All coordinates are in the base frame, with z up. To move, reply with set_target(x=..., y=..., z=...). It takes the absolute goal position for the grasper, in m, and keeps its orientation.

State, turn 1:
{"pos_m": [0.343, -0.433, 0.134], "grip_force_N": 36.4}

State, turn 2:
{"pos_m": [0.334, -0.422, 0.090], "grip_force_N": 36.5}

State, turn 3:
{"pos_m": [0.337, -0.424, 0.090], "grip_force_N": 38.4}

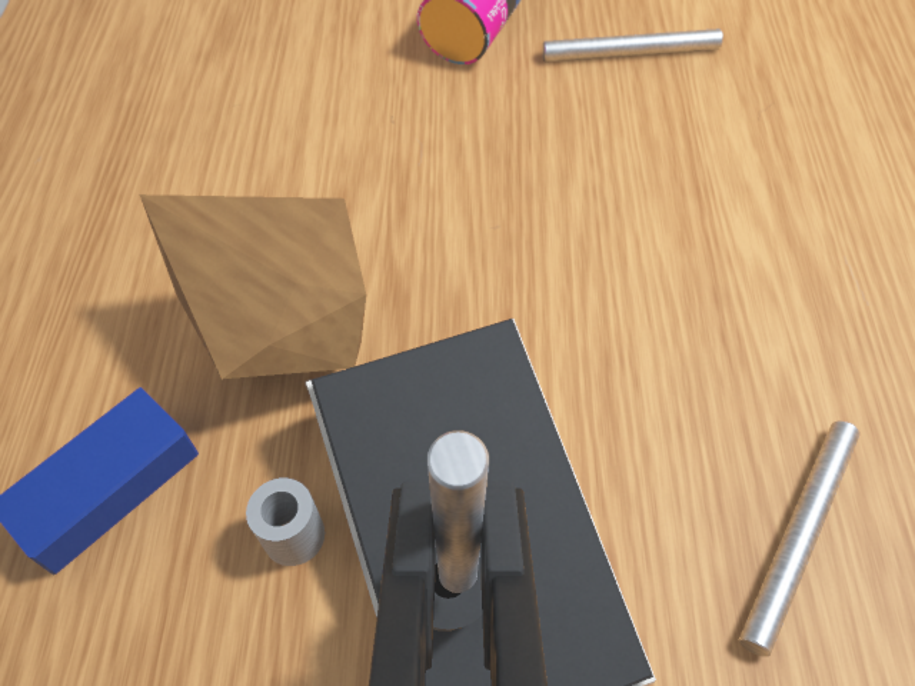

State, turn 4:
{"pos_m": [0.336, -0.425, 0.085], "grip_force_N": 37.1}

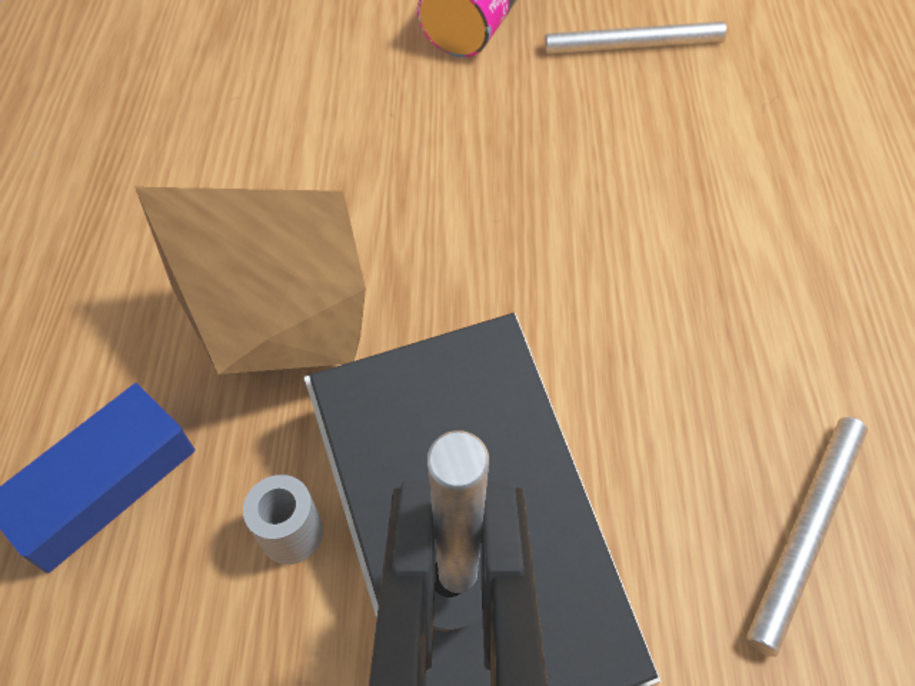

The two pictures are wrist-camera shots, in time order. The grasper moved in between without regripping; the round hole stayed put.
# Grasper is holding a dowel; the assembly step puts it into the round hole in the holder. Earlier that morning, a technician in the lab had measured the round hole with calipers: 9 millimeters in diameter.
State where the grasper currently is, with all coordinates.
[0.336, -0.425, 0.085]

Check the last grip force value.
37.1 N

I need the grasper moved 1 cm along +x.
set_target(x=0.346, y=-0.425, z=0.085)
